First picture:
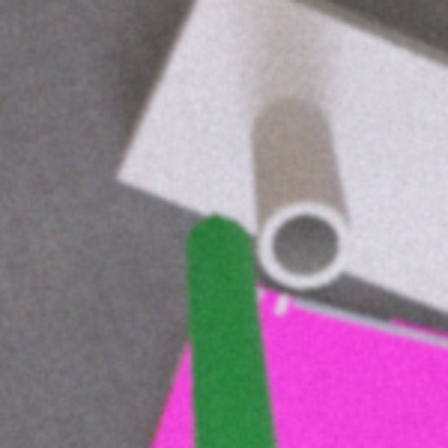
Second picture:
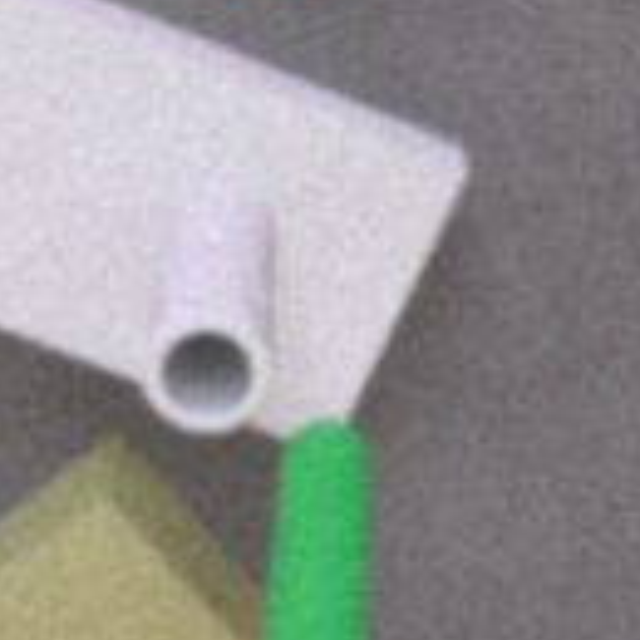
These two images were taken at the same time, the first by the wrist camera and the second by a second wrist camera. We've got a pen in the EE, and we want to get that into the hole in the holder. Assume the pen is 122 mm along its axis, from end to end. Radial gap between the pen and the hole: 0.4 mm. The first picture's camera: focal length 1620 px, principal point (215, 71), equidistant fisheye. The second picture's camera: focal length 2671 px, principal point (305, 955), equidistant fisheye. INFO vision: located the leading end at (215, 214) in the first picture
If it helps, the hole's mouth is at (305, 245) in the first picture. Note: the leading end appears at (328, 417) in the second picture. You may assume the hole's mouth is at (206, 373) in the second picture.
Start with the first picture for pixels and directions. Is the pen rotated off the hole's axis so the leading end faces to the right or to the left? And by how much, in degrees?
2° left
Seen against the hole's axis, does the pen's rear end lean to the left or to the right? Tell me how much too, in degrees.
2° right
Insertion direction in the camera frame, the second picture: [0.00, -0.56, 0.83]
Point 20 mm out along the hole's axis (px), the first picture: (313, 306)
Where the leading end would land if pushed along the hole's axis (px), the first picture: (215, 213)
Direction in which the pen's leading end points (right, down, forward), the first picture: [-0.03, -0.31, 0.95]
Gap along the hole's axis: 0 mm
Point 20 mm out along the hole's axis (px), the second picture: (199, 448)
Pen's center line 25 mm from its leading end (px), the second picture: (322, 516)
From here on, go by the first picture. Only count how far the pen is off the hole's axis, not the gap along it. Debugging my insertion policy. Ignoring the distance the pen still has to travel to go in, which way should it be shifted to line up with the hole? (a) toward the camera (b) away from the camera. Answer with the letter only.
b
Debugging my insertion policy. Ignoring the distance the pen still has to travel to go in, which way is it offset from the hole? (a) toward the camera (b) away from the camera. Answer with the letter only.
a
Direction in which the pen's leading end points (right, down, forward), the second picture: [0.03, -0.56, 0.83]
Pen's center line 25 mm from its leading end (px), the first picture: (222, 290)
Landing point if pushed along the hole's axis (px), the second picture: (328, 416)
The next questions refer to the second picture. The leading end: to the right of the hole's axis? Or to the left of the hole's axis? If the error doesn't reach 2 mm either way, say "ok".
Right
